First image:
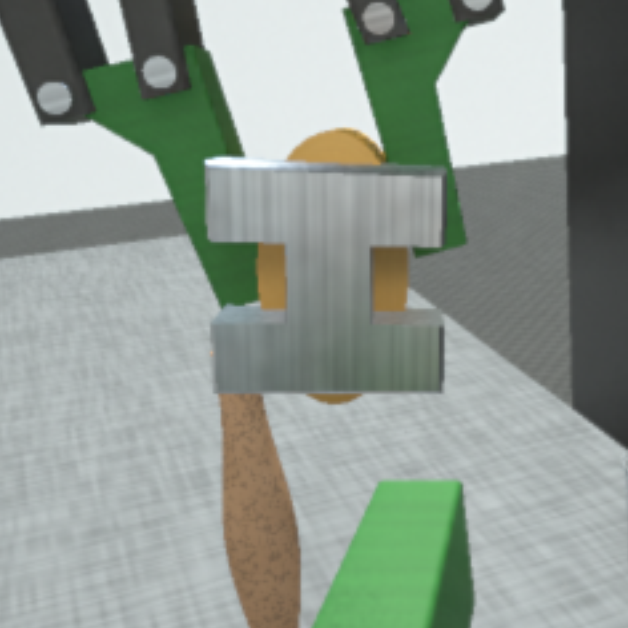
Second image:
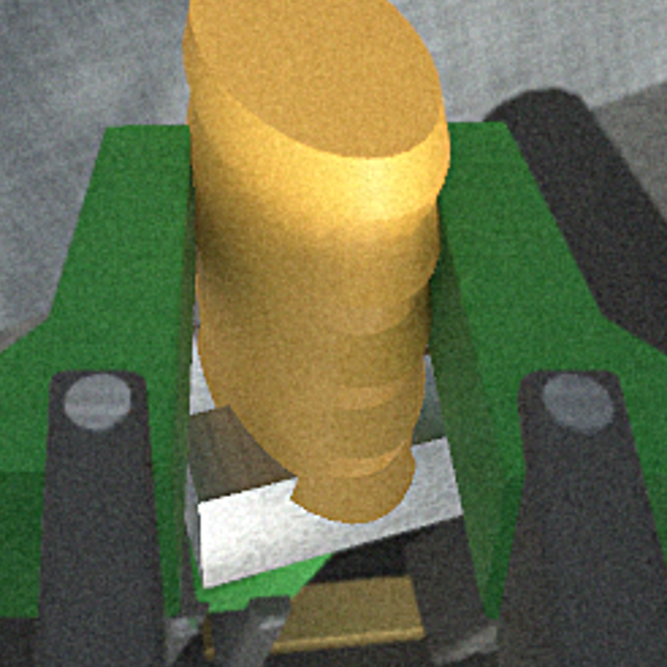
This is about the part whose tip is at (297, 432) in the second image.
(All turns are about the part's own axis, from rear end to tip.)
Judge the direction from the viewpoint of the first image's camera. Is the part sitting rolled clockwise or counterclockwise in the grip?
clockwise
